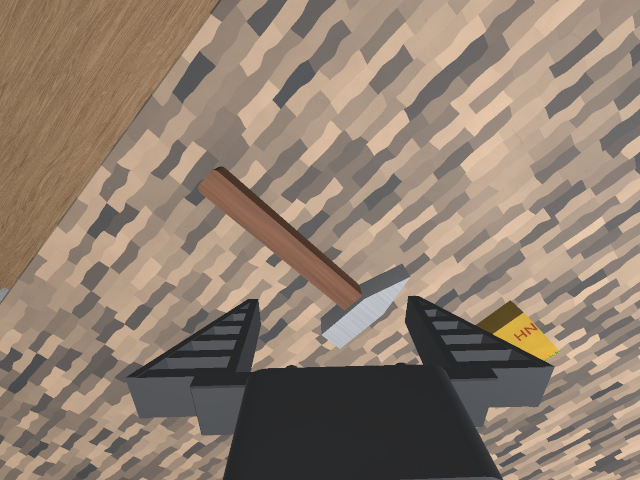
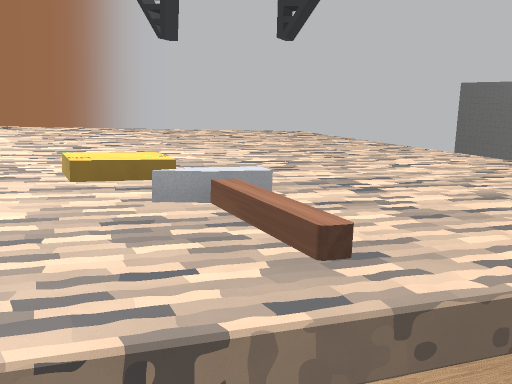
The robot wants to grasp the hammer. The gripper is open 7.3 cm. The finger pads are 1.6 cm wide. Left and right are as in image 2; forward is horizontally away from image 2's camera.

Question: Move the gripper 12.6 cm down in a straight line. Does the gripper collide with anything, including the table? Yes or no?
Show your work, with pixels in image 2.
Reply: Path of the gripper's tip: (224, 39) to (218, 239)
Height above the table: 11.4 cm to -1.2 cm
After 9.6 cm, a finger hits the hammer at (277, 198).
Answer: Yes
